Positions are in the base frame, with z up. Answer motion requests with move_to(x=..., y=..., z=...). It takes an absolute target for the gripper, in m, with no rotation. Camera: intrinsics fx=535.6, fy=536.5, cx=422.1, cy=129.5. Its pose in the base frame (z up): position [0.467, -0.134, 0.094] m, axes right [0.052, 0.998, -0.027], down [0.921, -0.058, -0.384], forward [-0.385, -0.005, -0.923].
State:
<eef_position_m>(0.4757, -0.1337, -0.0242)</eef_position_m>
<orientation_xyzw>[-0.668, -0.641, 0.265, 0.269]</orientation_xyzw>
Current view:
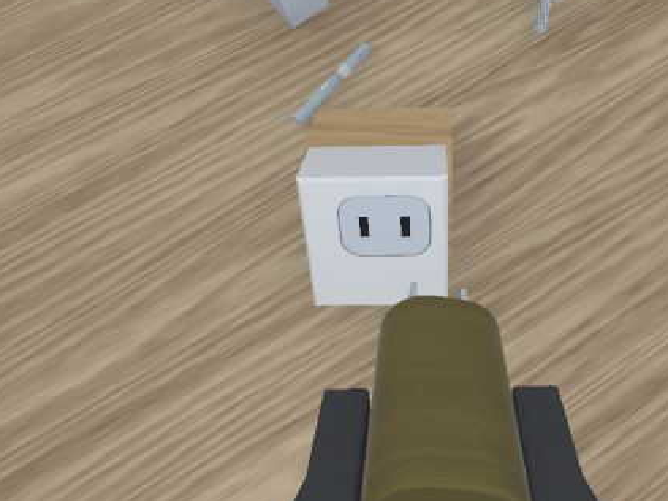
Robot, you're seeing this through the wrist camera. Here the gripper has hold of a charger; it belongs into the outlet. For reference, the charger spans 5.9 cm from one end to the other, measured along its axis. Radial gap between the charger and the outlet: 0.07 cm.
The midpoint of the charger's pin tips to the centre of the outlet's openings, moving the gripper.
move_to(x=0.4531, y=-0.1483, z=-0.0435)
